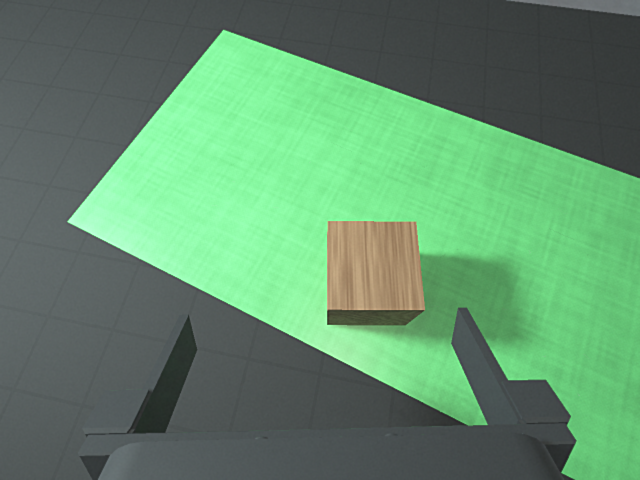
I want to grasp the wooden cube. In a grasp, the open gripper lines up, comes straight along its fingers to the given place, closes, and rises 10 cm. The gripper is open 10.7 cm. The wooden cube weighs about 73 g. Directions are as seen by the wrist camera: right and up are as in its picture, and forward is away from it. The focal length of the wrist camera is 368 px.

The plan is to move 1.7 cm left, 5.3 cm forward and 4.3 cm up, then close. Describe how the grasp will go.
A finger hits the wooden cube on the way in.

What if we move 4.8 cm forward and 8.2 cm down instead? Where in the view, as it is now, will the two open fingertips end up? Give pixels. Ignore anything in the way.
(224, 460) and (421, 456)

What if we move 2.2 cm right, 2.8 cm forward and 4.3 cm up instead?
(259, 228) and (478, 223)

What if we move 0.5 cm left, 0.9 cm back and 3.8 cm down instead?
(173, 434) and (448, 428)

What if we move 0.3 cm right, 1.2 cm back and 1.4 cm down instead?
(191, 374) and (473, 367)

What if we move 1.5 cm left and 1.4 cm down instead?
(158, 365) and (417, 359)

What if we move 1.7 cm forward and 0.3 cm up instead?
(206, 315) and (439, 309)

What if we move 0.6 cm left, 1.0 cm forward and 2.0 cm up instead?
(188, 279) and (431, 273)
